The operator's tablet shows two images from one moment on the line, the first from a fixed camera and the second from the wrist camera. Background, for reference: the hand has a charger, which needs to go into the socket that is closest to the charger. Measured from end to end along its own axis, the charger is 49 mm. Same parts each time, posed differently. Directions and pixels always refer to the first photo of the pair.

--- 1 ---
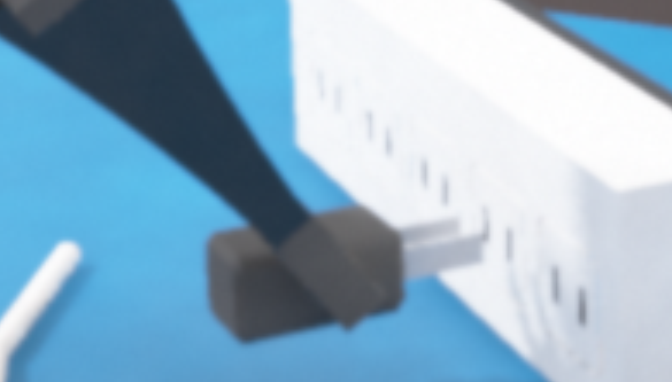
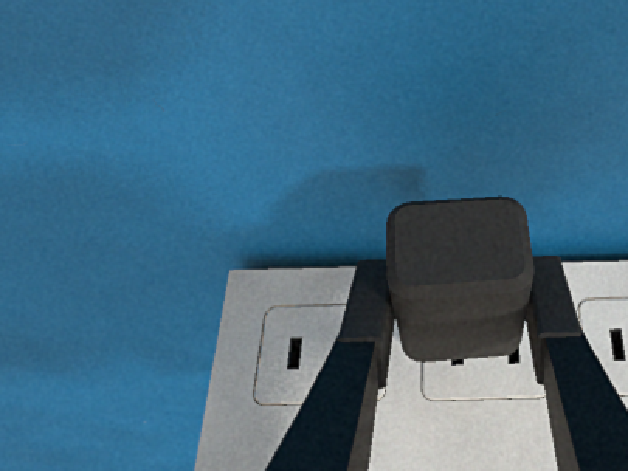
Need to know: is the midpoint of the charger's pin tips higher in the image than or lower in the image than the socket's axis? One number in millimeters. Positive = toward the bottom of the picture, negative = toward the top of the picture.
0

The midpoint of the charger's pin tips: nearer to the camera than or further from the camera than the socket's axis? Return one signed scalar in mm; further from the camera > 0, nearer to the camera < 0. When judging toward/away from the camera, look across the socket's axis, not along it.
-6

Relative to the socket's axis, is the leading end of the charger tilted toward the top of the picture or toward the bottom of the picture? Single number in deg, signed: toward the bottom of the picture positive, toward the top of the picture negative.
0

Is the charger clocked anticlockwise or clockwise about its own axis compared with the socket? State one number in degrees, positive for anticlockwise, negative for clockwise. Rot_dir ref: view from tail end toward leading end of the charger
3

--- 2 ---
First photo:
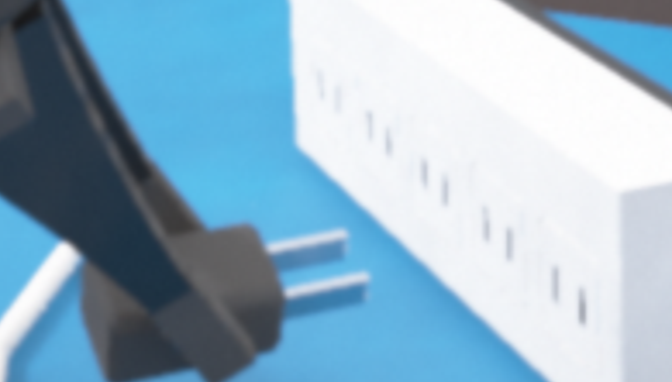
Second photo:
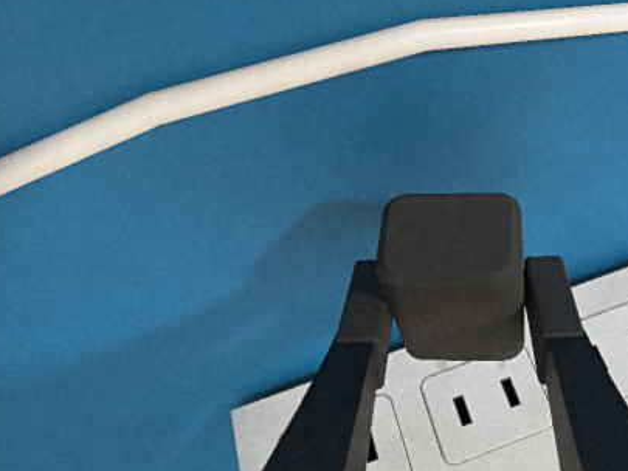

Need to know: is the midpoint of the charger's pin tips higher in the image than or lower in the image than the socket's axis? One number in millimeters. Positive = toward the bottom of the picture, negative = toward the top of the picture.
1

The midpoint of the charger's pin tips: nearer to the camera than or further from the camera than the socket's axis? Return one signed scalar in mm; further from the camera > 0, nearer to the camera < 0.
-2

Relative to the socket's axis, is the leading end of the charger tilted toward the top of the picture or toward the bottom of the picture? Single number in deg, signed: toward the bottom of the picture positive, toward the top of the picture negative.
0

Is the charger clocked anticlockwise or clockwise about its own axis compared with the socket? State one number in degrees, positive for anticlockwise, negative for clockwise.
-22

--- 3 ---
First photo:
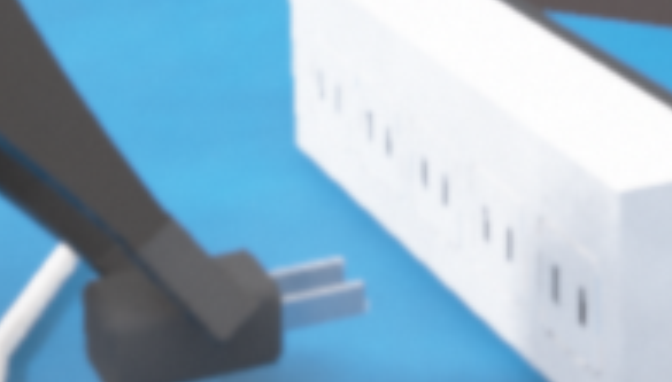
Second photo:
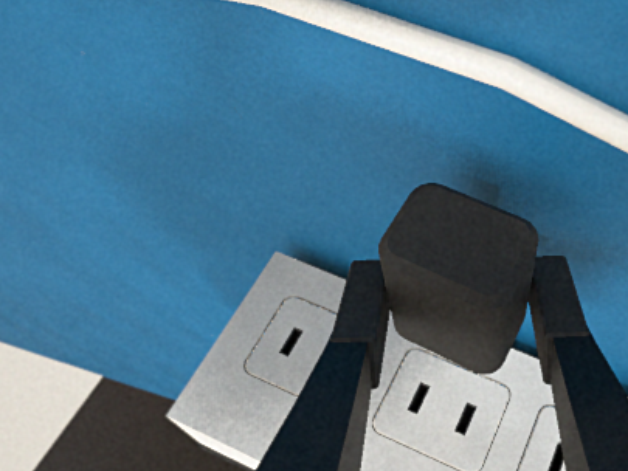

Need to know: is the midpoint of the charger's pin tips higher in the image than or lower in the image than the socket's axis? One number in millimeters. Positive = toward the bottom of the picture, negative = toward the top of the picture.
4

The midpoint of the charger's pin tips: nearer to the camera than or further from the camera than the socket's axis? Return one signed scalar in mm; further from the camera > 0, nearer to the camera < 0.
5

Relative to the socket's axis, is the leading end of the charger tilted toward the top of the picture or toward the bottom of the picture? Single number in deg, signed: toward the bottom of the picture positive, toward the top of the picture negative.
0

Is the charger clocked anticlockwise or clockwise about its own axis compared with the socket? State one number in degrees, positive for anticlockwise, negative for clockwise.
-3

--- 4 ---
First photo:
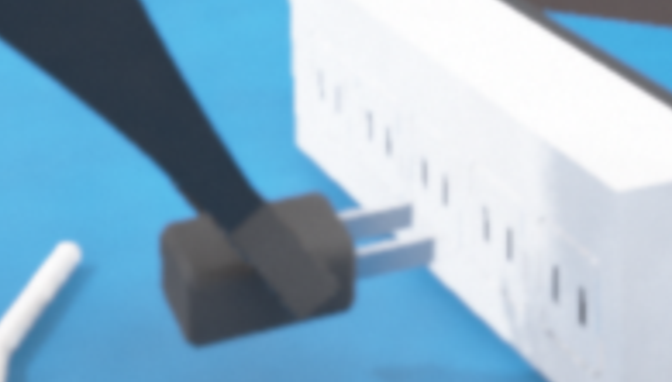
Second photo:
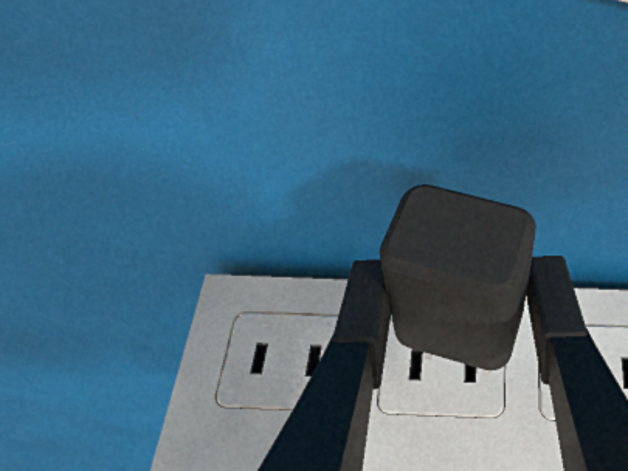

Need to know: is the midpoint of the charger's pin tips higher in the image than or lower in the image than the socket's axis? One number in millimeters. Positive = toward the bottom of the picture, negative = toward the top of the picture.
-4

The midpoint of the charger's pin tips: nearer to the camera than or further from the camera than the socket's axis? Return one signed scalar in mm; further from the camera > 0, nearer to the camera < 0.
3

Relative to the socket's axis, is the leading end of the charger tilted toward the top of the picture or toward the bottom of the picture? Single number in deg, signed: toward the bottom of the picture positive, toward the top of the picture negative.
-2

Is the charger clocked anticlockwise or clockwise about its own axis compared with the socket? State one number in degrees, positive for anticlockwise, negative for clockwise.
-14

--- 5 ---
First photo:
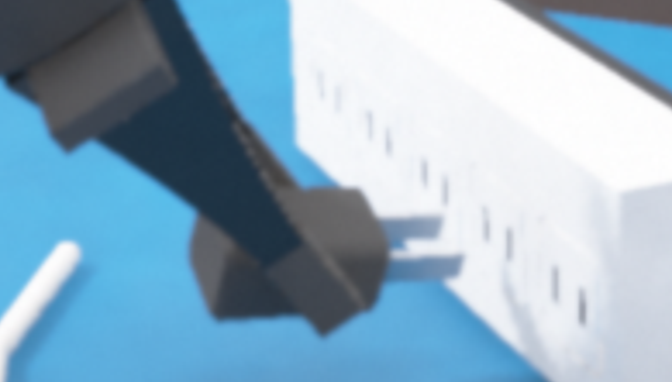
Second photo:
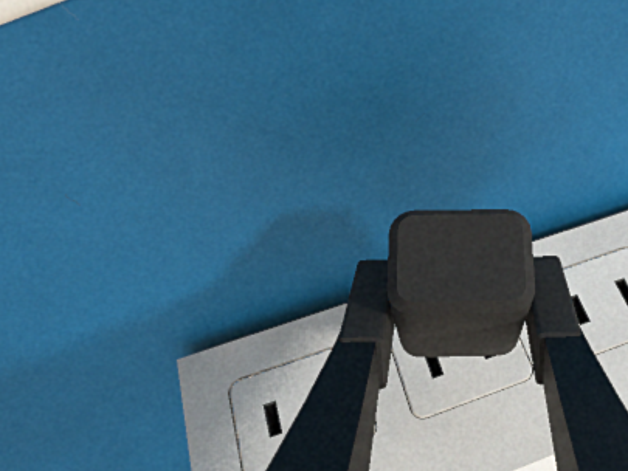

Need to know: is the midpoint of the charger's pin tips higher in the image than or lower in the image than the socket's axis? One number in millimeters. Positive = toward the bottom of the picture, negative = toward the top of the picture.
0

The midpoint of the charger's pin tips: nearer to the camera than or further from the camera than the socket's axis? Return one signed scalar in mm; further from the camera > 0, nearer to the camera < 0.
0

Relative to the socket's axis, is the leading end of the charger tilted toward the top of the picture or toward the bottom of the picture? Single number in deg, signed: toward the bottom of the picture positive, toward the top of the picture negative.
8

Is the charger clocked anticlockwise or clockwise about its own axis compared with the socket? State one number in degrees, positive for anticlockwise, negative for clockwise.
-19

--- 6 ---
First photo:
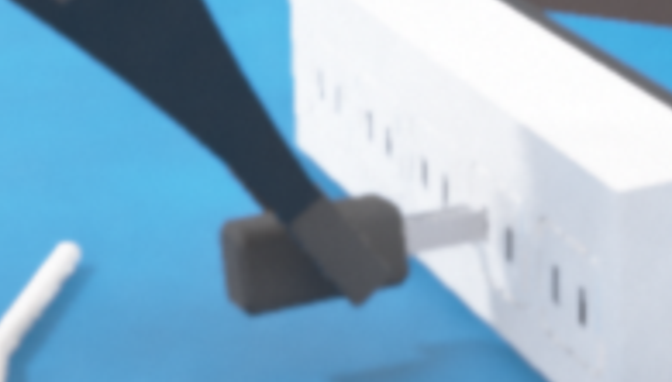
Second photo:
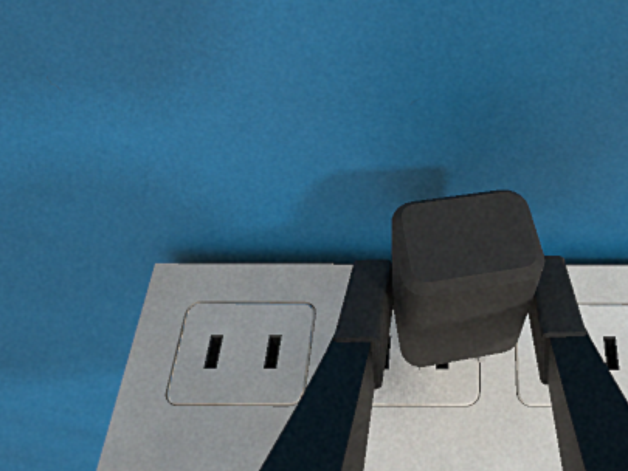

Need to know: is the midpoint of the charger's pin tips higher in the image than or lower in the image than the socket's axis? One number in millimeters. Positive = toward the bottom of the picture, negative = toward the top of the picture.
-4

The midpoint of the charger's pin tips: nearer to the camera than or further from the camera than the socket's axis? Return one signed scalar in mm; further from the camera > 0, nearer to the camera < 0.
7

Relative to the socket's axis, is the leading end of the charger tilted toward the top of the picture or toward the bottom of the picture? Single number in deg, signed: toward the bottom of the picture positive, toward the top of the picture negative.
0

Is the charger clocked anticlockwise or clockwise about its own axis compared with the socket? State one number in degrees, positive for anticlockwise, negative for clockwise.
13
